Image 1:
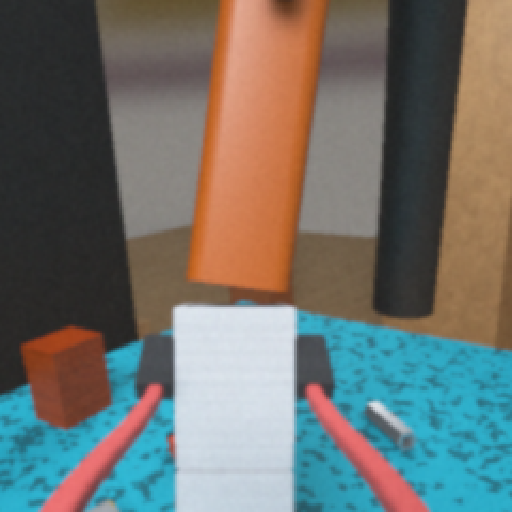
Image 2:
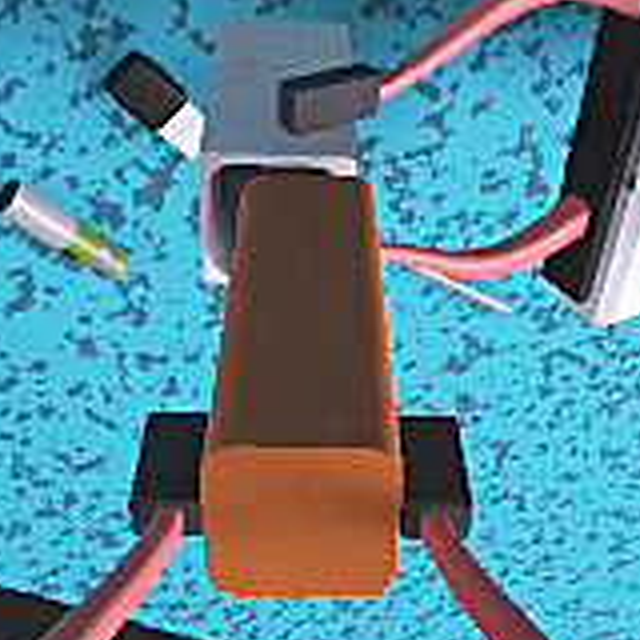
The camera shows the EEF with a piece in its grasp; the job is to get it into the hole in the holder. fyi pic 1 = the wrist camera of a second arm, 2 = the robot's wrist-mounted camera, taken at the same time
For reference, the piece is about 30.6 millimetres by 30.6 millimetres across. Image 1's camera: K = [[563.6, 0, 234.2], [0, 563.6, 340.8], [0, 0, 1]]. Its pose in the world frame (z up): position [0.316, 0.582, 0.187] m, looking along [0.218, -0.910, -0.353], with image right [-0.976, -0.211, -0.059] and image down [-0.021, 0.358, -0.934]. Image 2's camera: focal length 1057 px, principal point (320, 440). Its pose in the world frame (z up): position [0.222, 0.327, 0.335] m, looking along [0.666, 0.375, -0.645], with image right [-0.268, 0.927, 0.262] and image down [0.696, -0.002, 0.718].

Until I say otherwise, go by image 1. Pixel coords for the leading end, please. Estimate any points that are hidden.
(236, 286)

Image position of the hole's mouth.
(234, 305)

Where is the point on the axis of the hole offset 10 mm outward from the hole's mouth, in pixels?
(234, 274)

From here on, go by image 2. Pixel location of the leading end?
(307, 237)

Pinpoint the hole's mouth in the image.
(275, 224)

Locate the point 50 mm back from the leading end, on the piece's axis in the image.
(304, 350)

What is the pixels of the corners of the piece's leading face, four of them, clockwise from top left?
(240, 173), (376, 176), (369, 296), (243, 294)

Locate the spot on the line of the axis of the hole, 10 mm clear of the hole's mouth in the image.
(274, 248)

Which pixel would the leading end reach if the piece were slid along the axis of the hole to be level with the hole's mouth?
(307, 223)

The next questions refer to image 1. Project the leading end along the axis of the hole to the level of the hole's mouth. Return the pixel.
(236, 306)

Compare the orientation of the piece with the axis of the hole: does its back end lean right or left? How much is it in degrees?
Right, 7 deg

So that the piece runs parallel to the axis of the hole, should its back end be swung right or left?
Left

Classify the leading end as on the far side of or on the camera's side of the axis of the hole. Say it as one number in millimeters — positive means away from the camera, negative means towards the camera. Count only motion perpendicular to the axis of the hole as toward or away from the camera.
-7.6

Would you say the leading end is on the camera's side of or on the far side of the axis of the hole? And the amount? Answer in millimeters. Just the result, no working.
Camera's side, 7.6 mm

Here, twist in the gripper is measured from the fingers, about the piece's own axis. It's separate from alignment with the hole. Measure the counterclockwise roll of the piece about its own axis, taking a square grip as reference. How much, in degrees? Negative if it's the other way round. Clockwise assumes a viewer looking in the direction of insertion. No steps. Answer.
0

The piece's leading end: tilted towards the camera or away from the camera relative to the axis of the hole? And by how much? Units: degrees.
Towards, 1 deg

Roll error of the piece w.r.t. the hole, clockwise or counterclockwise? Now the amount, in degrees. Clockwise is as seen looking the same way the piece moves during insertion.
Counterclockwise, 2 deg

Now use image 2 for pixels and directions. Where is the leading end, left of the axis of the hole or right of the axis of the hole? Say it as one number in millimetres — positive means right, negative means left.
+7.6

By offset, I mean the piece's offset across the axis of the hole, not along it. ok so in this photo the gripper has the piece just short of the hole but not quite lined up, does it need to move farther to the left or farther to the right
farther to the left

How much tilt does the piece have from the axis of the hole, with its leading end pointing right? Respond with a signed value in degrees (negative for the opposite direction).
+1
